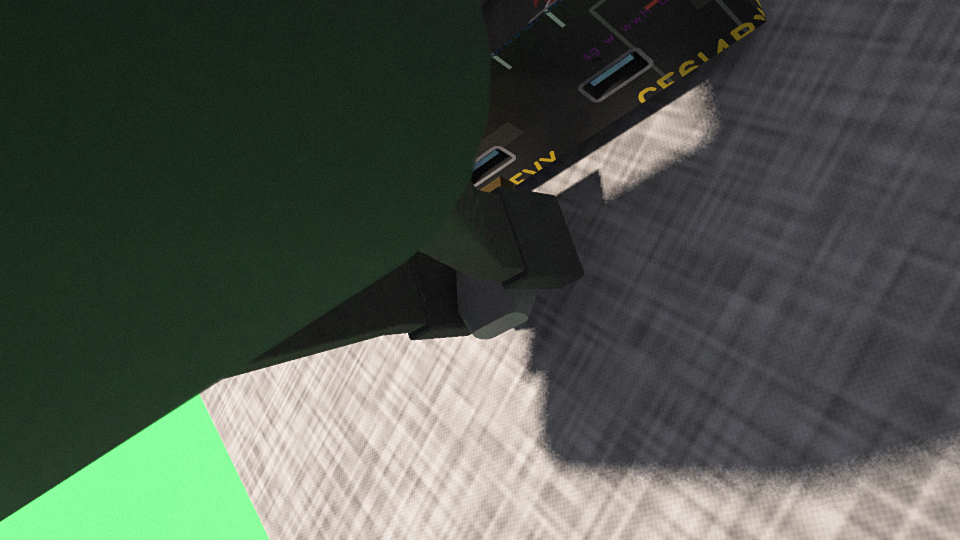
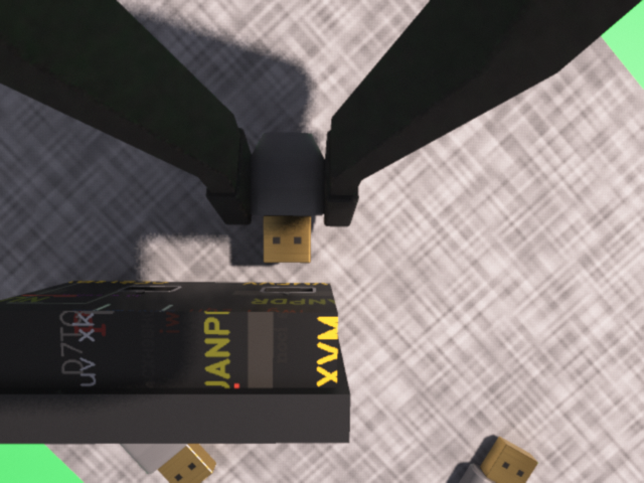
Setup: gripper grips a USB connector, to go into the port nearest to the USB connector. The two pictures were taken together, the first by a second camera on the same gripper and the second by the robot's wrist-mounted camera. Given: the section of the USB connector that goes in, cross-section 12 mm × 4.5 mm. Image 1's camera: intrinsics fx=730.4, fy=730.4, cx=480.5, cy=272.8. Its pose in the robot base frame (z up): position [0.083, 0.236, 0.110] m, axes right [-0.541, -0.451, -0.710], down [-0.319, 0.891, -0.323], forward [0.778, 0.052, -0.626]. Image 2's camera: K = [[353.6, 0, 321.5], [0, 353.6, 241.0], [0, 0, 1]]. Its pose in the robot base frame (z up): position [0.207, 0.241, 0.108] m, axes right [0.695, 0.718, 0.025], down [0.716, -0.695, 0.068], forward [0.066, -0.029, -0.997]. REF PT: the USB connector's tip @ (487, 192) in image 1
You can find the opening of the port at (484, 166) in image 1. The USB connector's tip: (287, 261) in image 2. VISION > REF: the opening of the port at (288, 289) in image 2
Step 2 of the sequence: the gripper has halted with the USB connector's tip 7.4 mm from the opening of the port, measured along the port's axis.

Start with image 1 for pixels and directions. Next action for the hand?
It's lined up and straight, so slide it straight in.
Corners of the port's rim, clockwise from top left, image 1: (456, 176), (497, 147), (513, 157), (473, 185)
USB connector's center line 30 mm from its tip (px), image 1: (499, 315)
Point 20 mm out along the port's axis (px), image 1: (491, 242)
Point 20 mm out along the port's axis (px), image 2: (289, 213)
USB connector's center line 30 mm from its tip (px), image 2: (287, 144)
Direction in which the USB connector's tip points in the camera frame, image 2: [-0.01, 1.00, 0.07]
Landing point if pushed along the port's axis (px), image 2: (287, 290)
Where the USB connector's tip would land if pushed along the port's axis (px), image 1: (485, 166)

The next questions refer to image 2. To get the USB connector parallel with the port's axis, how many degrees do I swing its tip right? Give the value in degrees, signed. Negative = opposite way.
0

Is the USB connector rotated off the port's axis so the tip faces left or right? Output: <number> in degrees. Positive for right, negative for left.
0

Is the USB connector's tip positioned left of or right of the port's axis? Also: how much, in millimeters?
0 mm
